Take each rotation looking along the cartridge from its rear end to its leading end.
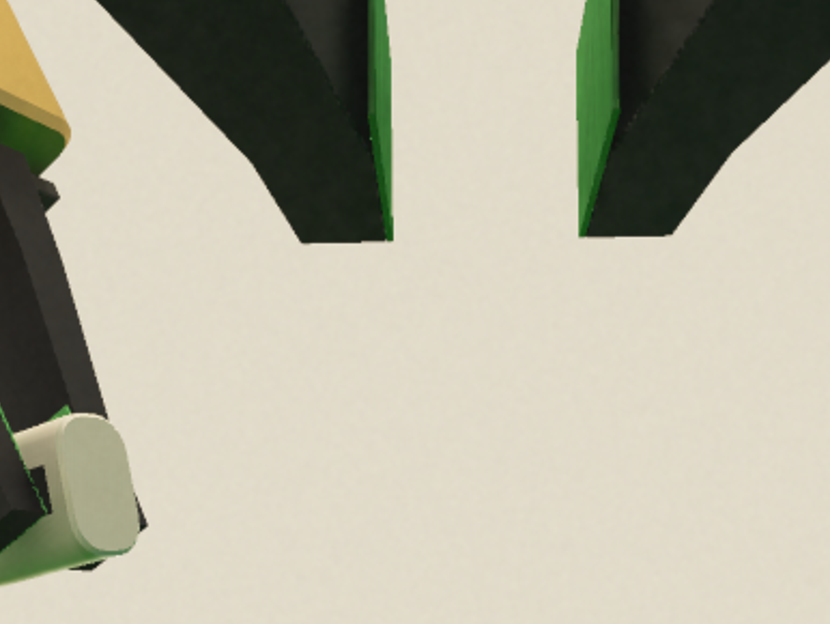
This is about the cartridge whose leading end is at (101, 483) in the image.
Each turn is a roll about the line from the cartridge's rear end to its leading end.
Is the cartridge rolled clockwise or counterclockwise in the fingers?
clockwise
